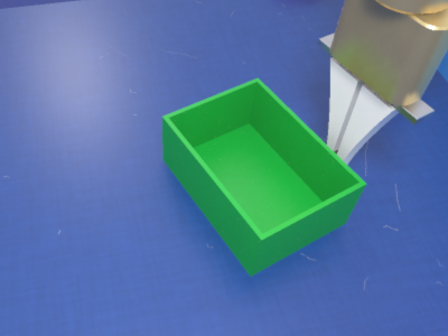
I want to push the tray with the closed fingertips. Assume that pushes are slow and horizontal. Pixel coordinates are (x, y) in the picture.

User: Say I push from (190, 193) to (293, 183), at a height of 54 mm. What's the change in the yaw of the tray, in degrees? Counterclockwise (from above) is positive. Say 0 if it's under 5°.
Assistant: 34
